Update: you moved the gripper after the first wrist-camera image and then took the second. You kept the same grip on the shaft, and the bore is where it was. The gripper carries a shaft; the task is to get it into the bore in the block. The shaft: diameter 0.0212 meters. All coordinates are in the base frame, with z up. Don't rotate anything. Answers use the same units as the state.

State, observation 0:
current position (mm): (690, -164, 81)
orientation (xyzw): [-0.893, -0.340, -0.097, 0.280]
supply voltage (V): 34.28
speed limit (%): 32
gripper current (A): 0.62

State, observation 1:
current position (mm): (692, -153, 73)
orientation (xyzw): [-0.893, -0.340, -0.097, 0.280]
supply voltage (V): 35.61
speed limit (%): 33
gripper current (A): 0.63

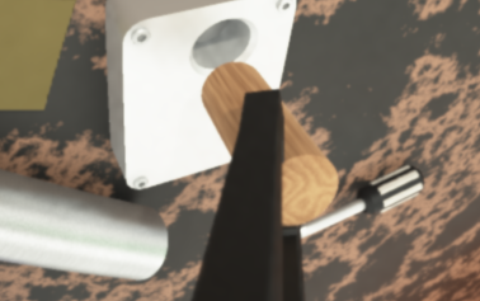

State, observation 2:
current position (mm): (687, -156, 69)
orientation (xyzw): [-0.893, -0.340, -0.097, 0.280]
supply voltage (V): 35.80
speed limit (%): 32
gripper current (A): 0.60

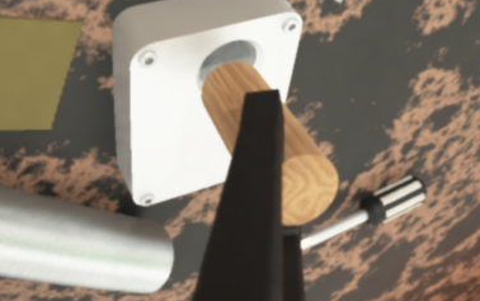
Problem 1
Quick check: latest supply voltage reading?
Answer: 35.80 V
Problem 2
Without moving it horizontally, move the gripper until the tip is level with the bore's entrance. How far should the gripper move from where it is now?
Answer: (0, 0, -11)
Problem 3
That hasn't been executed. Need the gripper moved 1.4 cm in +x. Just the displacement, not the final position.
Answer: (14, 0, 0)
